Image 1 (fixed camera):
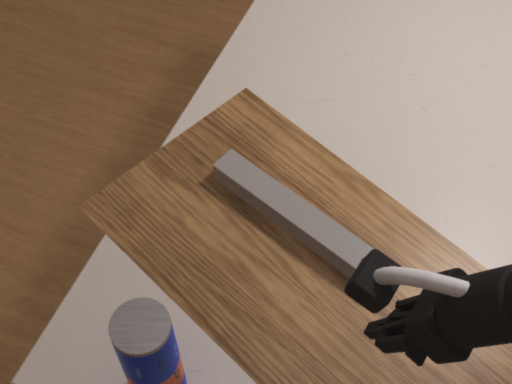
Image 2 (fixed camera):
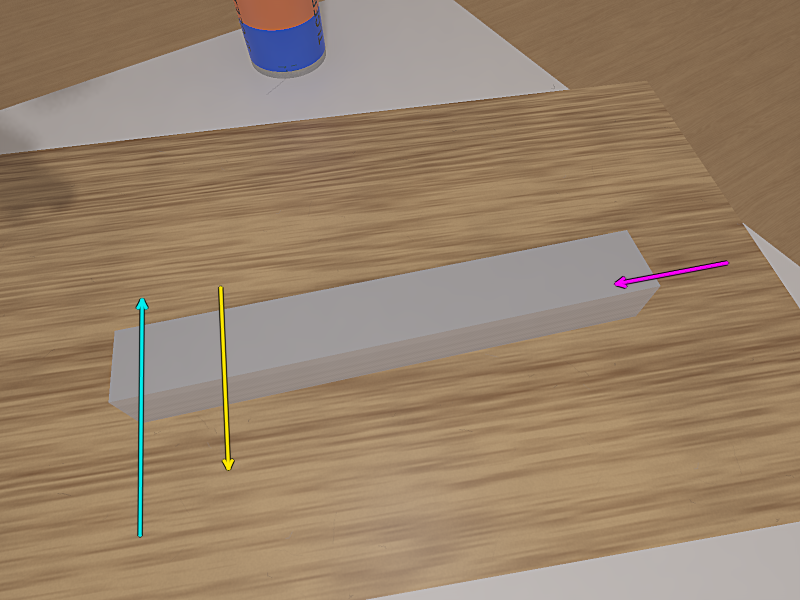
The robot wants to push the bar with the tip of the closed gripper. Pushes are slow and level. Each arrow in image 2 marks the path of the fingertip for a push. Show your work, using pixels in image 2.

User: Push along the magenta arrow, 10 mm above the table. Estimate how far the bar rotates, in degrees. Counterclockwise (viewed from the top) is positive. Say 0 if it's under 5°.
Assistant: Center of mass: (393, 323)
Path: (726, 262) to (616, 283)
The line of the push goes through the center of mass.
That leaves almost no lever to turn it.
Answer: 0
